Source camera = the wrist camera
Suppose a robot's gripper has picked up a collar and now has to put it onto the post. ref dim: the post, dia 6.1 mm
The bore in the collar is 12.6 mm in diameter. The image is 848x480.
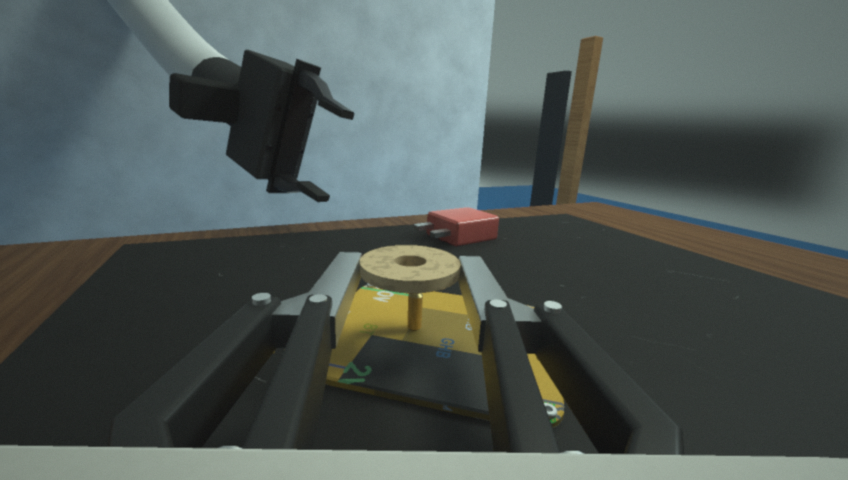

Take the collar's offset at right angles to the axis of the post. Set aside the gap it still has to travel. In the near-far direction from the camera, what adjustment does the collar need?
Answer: Move it farther from the camera.

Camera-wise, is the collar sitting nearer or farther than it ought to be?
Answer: nearer

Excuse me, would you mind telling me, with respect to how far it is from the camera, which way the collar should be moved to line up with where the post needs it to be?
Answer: Farther from the camera

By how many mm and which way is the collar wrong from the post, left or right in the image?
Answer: 3 mm left
